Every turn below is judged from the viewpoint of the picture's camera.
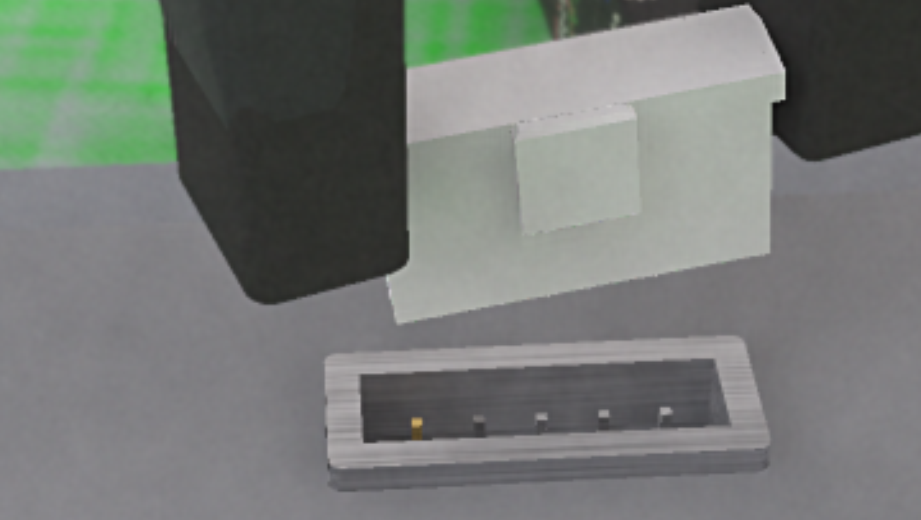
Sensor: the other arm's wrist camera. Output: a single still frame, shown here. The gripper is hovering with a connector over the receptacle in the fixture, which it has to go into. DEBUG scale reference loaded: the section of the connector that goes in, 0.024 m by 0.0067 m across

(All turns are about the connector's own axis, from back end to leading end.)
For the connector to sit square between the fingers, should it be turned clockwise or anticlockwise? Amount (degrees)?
13.9° anticlockwise

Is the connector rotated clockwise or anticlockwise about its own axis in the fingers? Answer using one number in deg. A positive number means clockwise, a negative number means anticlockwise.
13.9
